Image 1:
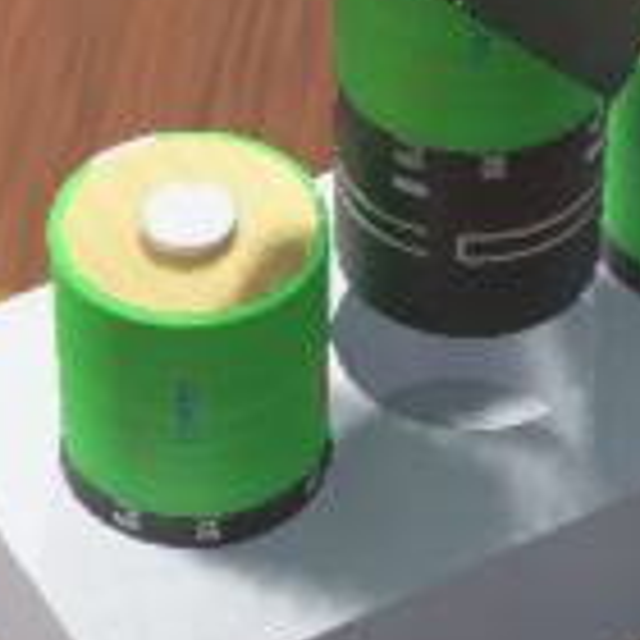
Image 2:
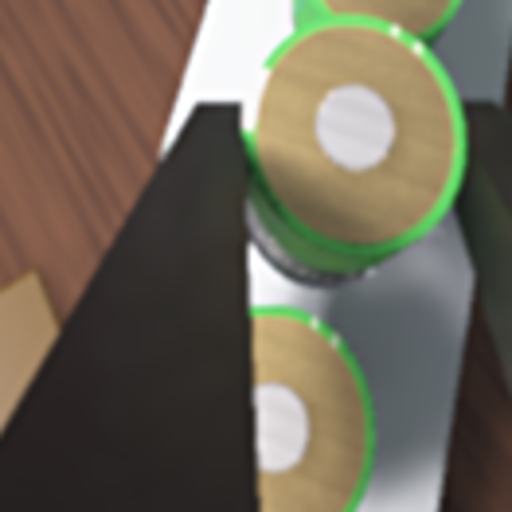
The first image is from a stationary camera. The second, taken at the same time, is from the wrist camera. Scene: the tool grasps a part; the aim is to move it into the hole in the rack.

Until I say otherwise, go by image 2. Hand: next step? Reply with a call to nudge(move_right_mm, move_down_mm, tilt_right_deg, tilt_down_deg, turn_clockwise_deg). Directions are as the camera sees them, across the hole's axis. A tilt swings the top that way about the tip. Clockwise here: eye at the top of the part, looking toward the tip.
nudge(0.1, 0.0, 0, 0, 0)
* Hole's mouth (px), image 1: (464, 332)
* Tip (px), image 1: (466, 247)
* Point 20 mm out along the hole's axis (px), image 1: (469, 186)
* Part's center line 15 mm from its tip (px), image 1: (470, 133)
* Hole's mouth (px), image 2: (319, 194)
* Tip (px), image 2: (324, 184)
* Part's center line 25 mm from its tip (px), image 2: (337, 160)
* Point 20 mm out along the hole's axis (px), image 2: (329, 177)
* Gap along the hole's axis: 11.8 mm
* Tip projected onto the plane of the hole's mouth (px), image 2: (319, 194)
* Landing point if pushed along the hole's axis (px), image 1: (463, 332)
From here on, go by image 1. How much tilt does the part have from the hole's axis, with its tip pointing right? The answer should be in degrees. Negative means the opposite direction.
0
